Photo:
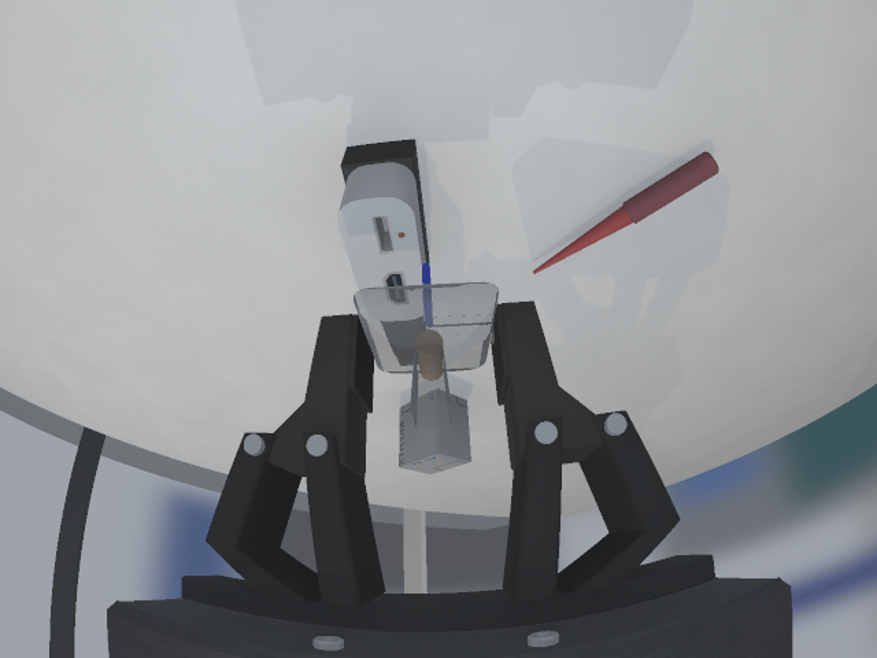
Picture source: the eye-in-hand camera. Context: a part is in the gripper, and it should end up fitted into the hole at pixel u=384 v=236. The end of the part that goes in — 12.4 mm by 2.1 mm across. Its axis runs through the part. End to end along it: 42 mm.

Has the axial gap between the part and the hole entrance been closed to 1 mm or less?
No
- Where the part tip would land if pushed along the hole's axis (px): (426, 244)
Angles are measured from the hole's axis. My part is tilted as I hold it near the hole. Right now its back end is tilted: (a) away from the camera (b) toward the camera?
a
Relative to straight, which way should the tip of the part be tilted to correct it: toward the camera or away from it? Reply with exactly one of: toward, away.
away
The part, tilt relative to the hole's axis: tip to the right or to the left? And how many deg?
1° left
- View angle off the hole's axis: 41°
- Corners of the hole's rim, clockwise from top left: (374, 219), (386, 218), (393, 252), (382, 253)
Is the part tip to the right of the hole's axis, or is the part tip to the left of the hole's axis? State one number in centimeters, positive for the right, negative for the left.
1.3
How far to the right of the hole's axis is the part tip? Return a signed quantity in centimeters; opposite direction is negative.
1.3
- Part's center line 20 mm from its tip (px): (428, 335)
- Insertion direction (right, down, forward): [-0.03, -0.81, 0.59]
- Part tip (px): (426, 273)
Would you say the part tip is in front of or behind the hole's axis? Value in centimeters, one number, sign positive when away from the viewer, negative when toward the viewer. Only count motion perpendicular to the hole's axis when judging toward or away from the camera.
0.3
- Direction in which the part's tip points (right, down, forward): [-0.04, -0.86, 0.51]
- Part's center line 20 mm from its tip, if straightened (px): (427, 331)
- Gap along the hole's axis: 1.2 cm
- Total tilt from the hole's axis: 6°
